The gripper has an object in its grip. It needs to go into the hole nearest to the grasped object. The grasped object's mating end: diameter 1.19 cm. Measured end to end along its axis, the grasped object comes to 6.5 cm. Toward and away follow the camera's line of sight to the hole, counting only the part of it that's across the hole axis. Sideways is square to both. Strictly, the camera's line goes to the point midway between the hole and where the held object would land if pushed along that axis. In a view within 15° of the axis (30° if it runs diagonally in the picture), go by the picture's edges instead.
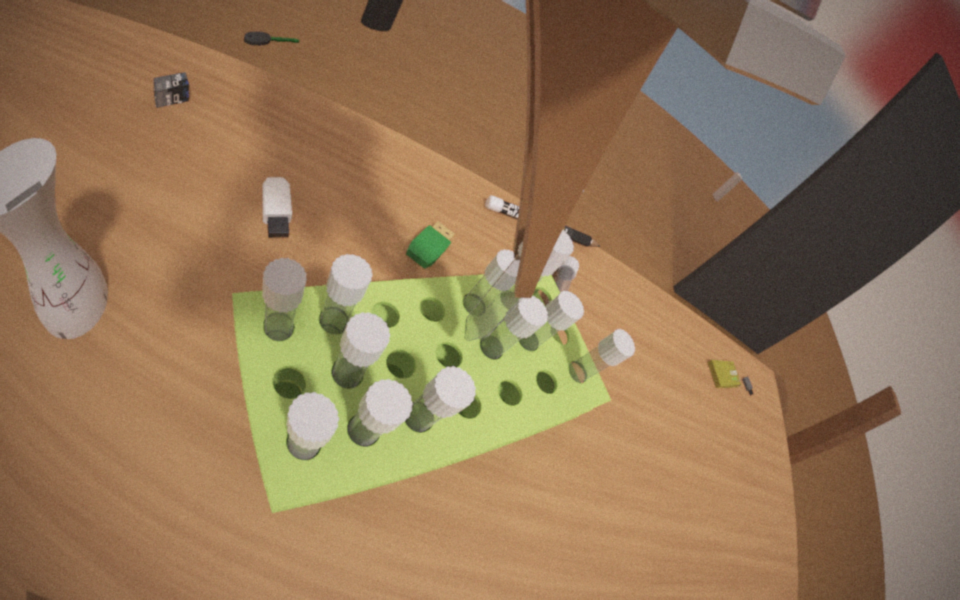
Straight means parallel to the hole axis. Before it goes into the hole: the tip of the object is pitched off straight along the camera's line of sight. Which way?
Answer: Toward the lens

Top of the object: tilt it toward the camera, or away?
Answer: Toward

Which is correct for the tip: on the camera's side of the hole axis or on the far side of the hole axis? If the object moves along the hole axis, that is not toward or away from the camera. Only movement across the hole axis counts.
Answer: far side

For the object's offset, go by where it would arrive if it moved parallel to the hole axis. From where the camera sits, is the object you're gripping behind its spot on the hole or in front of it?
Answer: Behind

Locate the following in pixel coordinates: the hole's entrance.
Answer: (449, 355)

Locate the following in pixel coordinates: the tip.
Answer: (467, 338)

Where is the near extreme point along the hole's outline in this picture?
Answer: (440, 364)

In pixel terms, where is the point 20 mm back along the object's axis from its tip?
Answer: (489, 313)

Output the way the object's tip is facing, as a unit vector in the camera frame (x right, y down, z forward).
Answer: [-0.46, 0.57, 0.68]

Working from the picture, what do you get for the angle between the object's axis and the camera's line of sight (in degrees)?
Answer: 42

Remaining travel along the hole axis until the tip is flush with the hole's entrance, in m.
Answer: 0.0139 m

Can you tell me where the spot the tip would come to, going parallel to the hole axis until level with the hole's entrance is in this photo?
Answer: (453, 351)

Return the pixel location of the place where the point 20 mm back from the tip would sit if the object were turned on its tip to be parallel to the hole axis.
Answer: (489, 316)

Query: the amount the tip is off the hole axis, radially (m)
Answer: 0.0032
